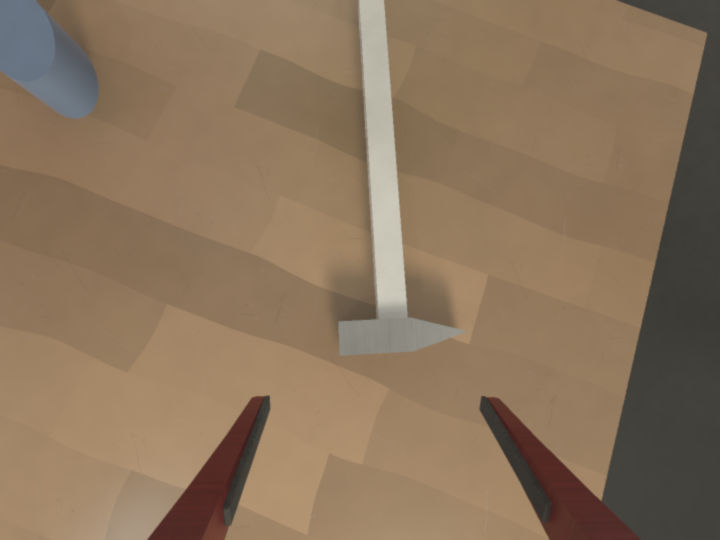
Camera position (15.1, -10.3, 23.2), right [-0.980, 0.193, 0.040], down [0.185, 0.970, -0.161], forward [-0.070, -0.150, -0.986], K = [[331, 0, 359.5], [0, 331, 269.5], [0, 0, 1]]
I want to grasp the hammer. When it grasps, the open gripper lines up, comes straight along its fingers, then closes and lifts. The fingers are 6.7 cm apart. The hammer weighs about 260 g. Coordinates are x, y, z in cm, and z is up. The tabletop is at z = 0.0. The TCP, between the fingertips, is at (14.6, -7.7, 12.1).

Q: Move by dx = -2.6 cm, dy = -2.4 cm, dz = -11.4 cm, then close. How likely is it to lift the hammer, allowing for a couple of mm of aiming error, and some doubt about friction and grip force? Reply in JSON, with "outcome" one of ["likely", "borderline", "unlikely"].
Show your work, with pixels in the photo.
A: Open fingertips: (342, 317) and (441, 318)
Their height above the table: 0.8 cm
Way in: a finger hits the hammer at (340, 330).
Answer: {"outcome": "unlikely"}

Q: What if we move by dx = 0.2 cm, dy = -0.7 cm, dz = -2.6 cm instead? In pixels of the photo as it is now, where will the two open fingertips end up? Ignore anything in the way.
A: (277, 368) and (445, 369)

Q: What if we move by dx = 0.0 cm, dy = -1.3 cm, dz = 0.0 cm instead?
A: (264, 359) and (469, 361)

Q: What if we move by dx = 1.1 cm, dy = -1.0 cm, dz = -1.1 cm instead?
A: (242, 372) and (432, 373)

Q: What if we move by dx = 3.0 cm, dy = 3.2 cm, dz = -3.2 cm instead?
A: (225, 484) and (396, 483)

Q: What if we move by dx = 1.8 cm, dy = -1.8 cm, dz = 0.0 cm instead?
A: (205, 354) and (413, 356)

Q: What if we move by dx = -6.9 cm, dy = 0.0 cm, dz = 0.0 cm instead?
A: (479, 357) and (675, 358)

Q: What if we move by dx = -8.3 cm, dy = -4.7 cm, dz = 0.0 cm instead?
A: (485, 215) and (667, 220)

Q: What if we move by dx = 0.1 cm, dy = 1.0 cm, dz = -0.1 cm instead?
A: (273, 435) and (484, 435)
